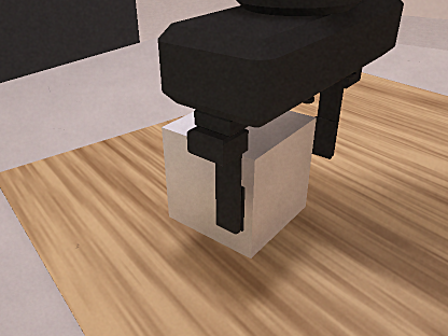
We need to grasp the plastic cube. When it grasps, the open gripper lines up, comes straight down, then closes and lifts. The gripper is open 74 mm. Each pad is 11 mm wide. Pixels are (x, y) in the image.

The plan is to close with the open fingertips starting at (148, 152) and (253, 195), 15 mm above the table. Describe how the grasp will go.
A finger hits the plastic cube on the way in.
